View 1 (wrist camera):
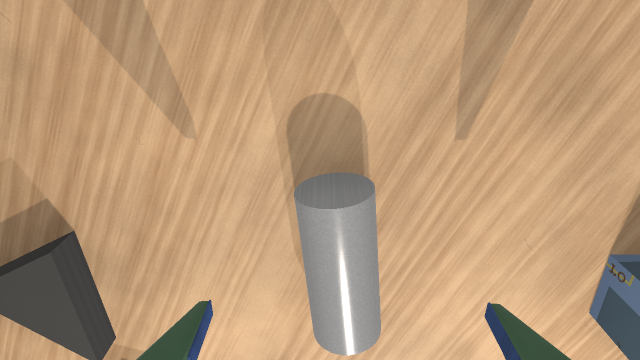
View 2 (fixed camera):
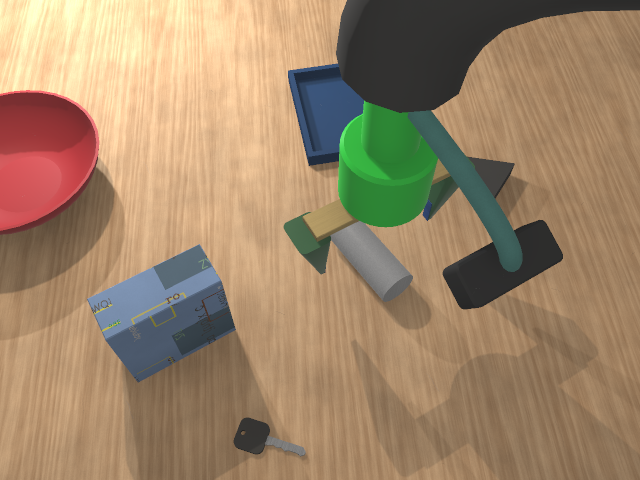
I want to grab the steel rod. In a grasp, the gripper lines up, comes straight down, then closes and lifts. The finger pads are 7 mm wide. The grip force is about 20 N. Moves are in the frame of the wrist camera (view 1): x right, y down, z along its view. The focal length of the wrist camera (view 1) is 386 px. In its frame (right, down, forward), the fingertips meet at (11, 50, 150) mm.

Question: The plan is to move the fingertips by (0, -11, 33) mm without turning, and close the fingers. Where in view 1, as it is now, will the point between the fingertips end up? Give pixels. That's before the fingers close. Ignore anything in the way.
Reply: (343, 261)

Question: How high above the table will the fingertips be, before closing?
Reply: 17 mm

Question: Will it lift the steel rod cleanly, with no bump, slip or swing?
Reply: Yes.

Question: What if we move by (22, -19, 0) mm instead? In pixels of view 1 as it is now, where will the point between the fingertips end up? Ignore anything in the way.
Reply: (404, 259)

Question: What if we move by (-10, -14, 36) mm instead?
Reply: (322, 253)

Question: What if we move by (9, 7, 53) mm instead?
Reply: (358, 288)

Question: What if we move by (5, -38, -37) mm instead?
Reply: (375, 218)
